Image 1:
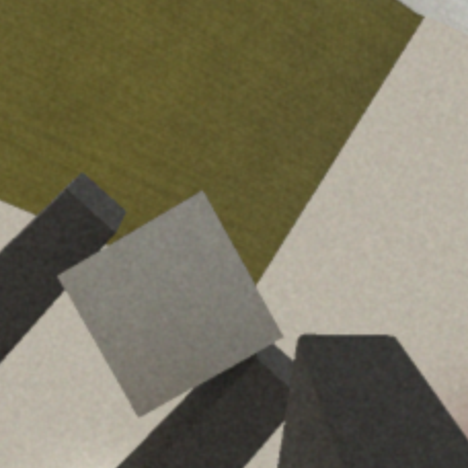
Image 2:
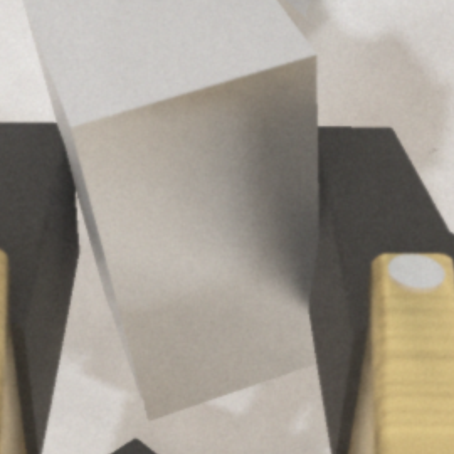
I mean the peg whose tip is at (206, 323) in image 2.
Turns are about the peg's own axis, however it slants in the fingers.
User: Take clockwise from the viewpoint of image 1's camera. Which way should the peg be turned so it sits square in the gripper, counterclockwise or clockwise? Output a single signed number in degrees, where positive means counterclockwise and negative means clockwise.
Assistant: 18.9
